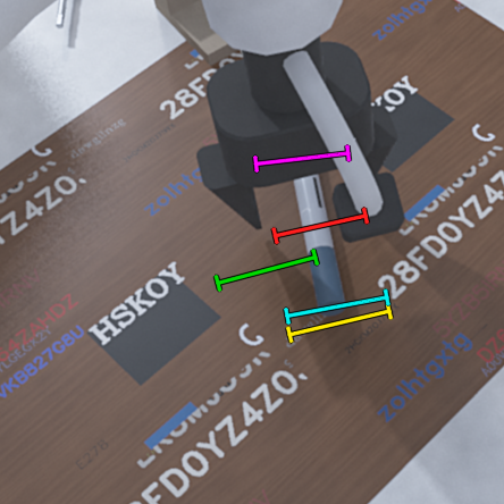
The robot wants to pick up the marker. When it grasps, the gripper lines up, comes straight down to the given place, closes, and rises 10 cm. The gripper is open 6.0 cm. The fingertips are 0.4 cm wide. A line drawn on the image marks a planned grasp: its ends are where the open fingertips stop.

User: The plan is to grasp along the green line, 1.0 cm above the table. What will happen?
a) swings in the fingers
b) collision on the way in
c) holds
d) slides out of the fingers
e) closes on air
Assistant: b
